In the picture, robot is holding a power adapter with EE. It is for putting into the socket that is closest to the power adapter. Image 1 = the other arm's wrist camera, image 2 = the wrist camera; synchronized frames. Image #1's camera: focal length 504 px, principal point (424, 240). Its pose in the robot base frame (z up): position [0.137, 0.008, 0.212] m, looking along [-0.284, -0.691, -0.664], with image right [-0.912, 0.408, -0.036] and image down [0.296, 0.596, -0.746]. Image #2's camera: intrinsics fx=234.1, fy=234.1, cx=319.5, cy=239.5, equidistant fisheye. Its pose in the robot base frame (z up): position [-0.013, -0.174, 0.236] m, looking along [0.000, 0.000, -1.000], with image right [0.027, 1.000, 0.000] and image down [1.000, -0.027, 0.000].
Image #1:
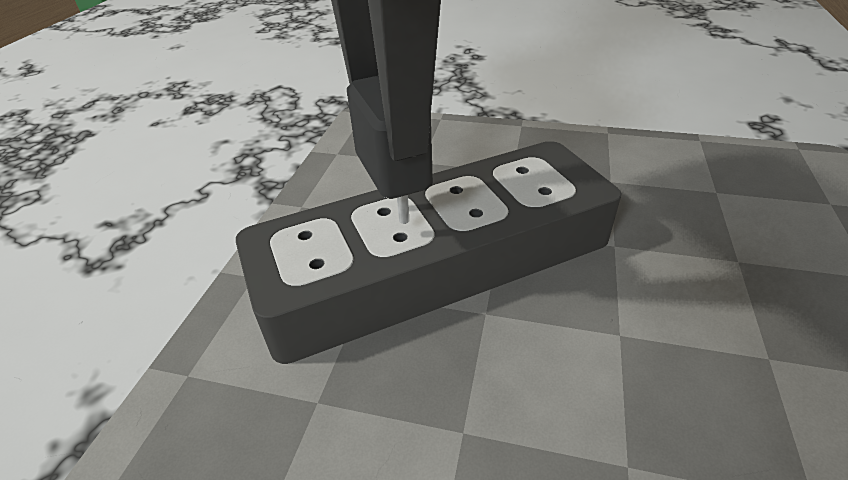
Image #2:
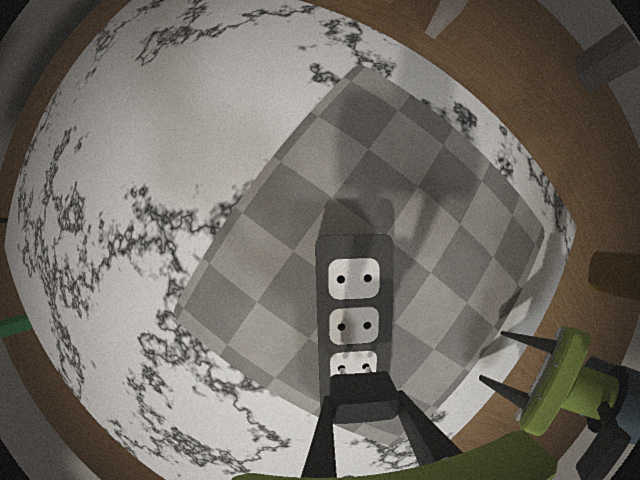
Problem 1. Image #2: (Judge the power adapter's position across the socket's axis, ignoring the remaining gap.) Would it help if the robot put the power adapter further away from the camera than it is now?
Yes
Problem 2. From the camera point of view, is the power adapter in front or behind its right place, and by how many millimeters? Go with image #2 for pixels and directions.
In front, 2.5 mm
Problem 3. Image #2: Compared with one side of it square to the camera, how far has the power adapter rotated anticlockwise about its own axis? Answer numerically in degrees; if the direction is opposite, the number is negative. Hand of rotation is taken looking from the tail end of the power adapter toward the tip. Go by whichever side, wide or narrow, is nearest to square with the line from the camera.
-15
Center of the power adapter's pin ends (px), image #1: (396, 208)
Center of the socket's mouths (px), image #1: (391, 224)
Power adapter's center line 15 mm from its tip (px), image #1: (393, 178)
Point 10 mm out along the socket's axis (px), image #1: (389, 205)
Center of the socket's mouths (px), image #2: (353, 367)
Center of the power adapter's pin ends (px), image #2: (355, 369)
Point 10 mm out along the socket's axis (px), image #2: (355, 374)
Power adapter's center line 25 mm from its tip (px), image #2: (360, 388)
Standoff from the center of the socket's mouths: 7.6 mm
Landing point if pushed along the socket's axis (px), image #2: (353, 364)
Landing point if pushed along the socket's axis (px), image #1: (397, 222)
